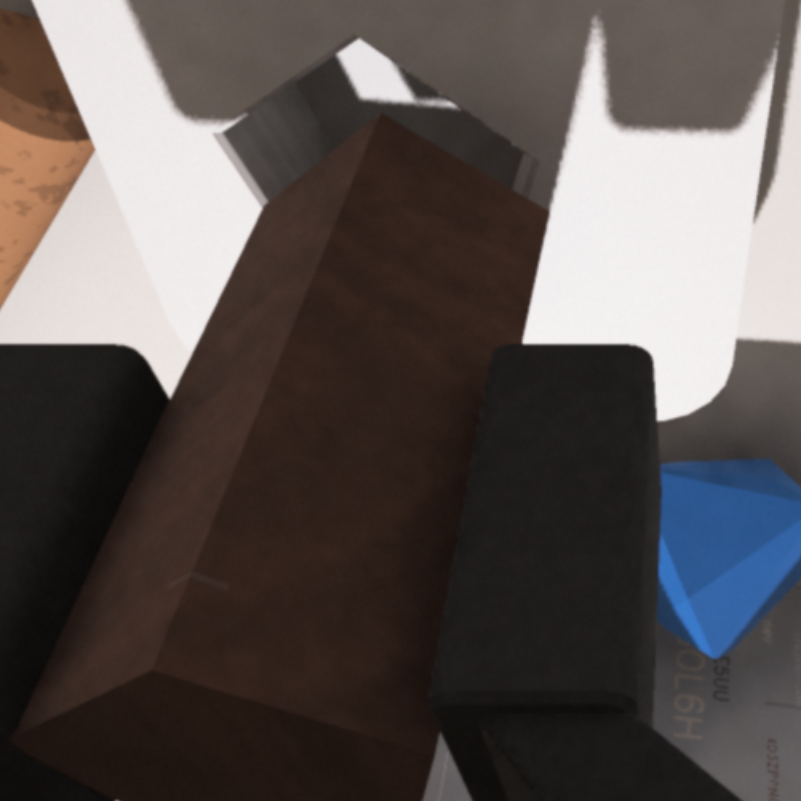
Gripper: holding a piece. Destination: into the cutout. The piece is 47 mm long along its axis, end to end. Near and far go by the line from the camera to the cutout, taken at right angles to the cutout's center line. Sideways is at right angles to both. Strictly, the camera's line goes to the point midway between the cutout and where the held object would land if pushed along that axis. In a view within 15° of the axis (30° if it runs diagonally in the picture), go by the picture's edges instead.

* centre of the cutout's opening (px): x=385, y=192
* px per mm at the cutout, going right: 12.9
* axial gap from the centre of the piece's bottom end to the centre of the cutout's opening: 3.5 mm
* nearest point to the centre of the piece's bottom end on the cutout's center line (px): x=376, y=218
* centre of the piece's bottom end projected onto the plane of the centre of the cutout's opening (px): x=424, y=220
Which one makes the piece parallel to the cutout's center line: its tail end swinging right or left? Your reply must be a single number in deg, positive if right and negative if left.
1
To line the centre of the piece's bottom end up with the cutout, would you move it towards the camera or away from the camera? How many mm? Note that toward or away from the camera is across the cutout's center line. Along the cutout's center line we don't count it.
towards, 1.3 mm
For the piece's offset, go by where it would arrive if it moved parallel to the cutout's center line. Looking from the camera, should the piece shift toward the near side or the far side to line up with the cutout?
Near side
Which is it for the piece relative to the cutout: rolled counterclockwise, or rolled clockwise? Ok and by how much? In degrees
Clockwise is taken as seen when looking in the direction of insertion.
counterclockwise, 5°
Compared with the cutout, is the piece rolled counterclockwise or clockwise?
counterclockwise
